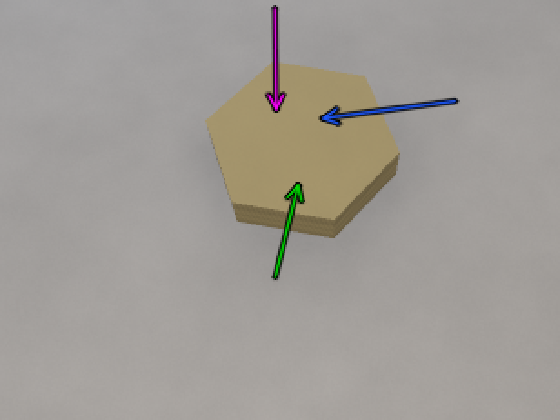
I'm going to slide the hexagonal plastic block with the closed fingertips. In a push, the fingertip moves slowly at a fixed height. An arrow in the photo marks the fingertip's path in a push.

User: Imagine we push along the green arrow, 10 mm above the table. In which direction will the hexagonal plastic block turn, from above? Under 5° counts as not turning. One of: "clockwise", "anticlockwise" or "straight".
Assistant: straight
